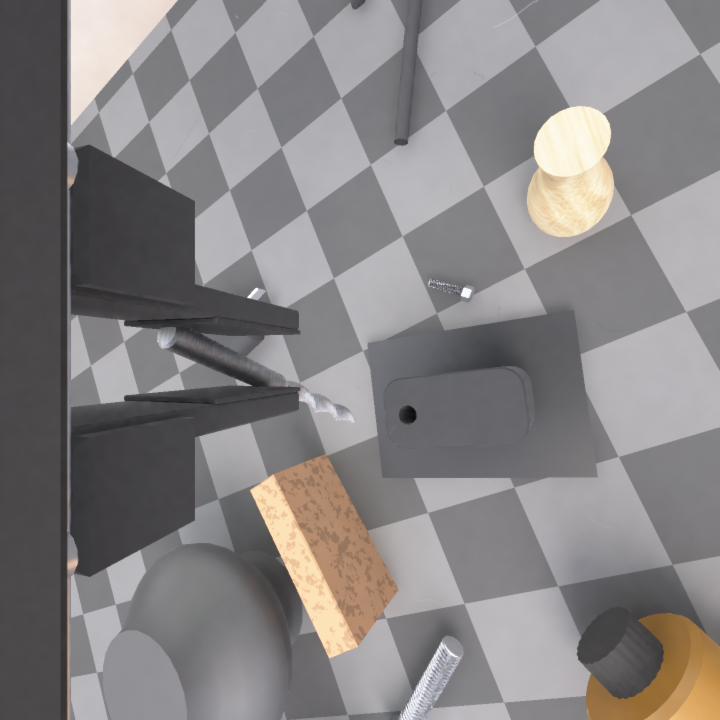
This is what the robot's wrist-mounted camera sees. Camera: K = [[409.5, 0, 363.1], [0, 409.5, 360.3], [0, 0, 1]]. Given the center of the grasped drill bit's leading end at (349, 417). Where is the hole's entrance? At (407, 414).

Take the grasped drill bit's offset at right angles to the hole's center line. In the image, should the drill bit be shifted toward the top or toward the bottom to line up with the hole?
Toward the bottom
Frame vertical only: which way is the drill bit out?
Toward the top
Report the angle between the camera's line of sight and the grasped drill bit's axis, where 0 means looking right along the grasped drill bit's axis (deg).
27.8 degrees
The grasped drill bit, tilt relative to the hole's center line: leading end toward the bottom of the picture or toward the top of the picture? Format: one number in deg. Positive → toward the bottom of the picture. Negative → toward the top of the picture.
+16.8
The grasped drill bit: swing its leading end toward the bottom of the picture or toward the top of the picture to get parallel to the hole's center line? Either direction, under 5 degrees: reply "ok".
up
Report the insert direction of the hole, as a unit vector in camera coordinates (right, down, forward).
[0.43, 0.00, 0.90]
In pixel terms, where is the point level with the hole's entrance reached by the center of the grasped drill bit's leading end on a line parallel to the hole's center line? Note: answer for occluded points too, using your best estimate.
(375, 410)
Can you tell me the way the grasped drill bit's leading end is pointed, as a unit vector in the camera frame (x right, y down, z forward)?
[0.39, 0.32, 0.86]
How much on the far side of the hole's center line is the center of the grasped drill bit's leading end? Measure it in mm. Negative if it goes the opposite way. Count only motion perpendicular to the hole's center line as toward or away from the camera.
+12.2
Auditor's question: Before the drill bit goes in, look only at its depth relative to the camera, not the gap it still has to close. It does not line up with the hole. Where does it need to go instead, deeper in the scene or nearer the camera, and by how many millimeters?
Nearer the camera, 12.2 mm
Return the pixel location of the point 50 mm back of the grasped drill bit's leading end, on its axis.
(259, 376)
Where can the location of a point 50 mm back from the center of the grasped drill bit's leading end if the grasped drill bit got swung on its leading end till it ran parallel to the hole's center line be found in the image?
(248, 443)
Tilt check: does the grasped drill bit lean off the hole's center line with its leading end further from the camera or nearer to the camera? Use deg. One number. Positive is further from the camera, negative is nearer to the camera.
+7.1
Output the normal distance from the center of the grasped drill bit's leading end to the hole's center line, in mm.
13.2 mm
